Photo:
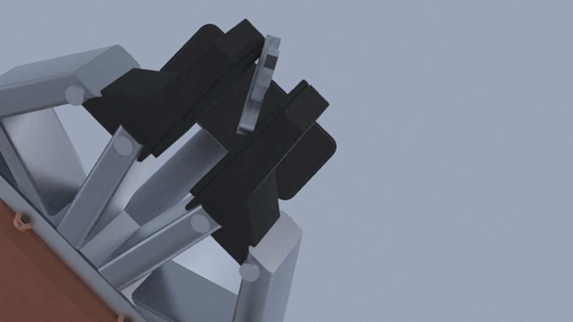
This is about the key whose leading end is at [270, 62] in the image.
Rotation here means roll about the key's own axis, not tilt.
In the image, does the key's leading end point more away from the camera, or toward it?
toward
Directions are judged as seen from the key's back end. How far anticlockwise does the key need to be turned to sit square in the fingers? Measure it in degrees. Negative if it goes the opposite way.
29
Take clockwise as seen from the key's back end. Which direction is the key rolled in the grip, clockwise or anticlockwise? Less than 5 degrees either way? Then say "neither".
clockwise
